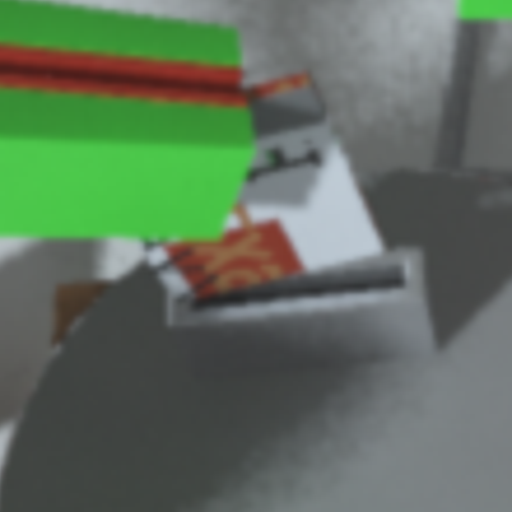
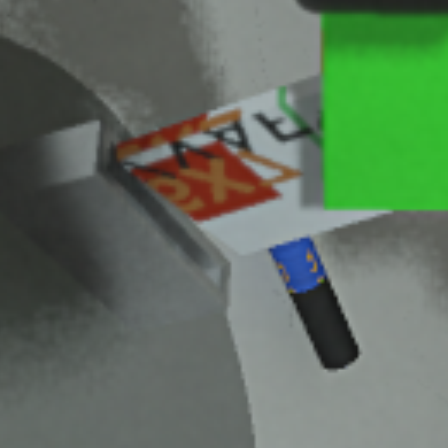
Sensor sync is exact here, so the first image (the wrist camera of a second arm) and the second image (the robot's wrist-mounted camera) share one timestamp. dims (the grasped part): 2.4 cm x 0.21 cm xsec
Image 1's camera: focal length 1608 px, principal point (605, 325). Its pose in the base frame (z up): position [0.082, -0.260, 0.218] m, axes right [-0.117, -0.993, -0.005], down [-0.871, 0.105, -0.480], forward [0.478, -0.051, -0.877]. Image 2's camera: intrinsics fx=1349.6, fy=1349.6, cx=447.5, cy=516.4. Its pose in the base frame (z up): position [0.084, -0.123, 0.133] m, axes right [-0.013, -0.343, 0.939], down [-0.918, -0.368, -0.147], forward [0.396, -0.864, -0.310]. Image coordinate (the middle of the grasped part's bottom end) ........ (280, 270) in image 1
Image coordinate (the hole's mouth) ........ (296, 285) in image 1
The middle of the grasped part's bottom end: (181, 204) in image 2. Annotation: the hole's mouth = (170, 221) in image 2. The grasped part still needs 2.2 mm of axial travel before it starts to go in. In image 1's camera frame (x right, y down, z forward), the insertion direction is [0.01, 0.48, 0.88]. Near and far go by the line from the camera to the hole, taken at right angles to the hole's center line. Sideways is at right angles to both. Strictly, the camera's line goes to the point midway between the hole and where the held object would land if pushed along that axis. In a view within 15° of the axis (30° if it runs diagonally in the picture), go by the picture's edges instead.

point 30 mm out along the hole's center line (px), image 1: (244, 132)
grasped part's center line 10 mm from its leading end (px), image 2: (255, 180)
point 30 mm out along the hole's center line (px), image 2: (409, 163)
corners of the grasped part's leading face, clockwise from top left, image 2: (115, 144), (239, 240), (239, 256), (115, 161)
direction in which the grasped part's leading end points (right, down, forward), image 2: [-0.90, 0.17, 0.39]
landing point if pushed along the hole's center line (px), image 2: (165, 208)
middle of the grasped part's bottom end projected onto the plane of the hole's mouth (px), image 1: (284, 279)
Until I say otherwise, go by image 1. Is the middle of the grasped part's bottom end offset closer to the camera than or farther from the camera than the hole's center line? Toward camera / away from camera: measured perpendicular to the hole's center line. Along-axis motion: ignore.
farther
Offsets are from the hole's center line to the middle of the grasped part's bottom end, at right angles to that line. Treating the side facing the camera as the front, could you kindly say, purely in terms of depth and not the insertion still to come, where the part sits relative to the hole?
Behind it
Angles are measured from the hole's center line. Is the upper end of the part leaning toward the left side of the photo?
Yes
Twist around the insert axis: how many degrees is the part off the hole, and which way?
6°, counterclockwise
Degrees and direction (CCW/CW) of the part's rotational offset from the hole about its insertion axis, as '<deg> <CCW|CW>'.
6 CCW
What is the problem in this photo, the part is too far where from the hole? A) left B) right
A
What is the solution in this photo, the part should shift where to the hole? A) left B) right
B
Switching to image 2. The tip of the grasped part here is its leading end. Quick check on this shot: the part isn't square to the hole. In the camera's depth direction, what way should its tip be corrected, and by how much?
Toward the camera, 4°
